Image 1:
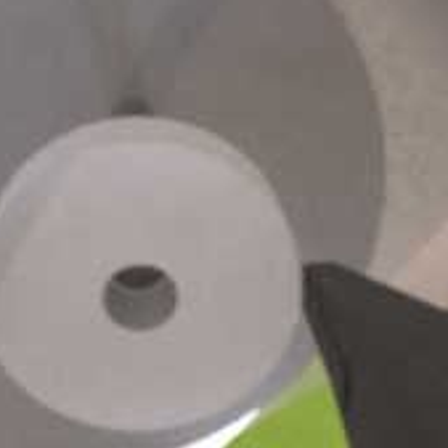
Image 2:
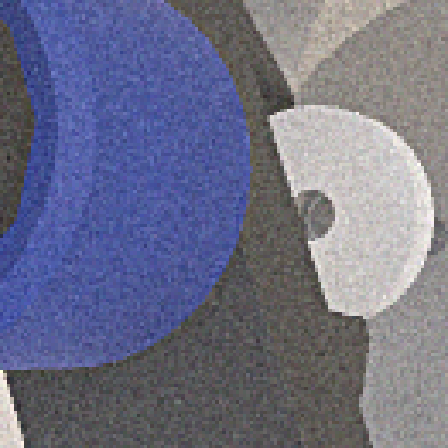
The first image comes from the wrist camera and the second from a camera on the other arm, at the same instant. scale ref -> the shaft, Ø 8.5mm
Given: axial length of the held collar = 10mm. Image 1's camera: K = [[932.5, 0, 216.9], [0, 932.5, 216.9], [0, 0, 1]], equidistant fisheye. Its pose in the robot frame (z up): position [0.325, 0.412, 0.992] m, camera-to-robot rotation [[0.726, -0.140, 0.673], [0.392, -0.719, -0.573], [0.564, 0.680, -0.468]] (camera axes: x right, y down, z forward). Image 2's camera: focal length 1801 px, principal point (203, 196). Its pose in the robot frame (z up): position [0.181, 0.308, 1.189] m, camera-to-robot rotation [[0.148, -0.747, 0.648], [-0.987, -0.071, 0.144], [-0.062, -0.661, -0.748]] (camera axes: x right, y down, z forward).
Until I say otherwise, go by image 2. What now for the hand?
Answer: It's lined up and straight, so guide it straight on.
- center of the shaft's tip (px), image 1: (138, 262)
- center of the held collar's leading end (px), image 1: (138, 262)
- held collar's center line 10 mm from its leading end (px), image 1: (140, 297)
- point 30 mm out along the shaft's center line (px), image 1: (145, 388)
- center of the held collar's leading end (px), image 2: (329, 218)
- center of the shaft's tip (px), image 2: (330, 218)
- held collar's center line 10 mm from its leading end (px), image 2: (310, 215)
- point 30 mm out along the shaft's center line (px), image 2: (271, 207)
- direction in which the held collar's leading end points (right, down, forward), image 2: [0.41, 0.07, 0.91]
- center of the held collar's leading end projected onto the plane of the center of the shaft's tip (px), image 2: (330, 218)
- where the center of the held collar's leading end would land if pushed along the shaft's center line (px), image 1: (138, 261)
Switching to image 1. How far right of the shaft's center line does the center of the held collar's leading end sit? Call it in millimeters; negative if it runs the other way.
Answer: 0.0
